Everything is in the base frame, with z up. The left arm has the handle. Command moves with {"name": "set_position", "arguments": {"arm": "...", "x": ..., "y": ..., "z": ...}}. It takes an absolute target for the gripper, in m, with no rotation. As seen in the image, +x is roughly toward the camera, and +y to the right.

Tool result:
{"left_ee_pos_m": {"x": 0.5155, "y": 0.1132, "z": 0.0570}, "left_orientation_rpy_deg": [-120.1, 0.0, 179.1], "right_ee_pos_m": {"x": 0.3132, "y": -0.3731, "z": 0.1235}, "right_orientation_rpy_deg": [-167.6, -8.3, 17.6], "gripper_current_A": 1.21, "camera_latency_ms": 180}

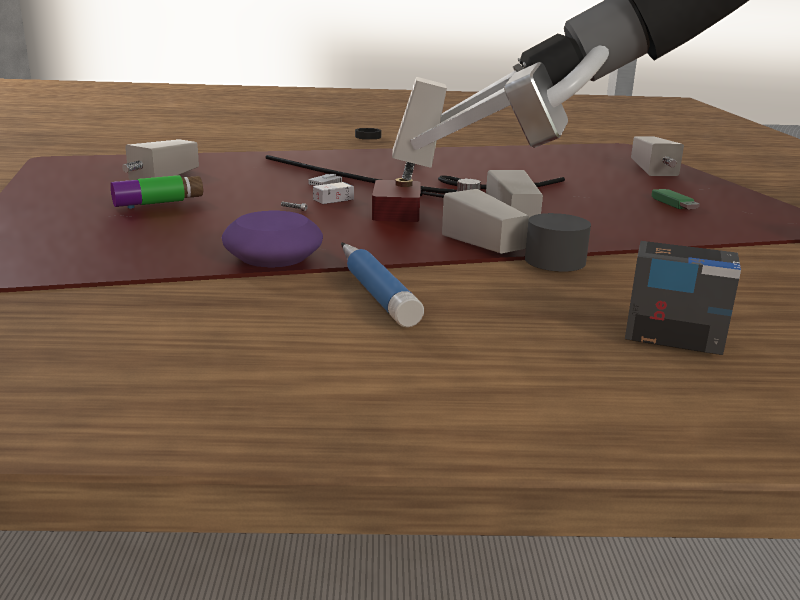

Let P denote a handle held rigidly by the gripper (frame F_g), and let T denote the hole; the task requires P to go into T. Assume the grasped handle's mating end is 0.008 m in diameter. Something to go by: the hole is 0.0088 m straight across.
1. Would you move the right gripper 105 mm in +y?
{"name": "set_position", "arguments": {"arm": "right", "x": 0.3132, "y": -0.2681, "z": 0.1235}}

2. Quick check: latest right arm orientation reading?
[-167.6, -8.3, 17.6]
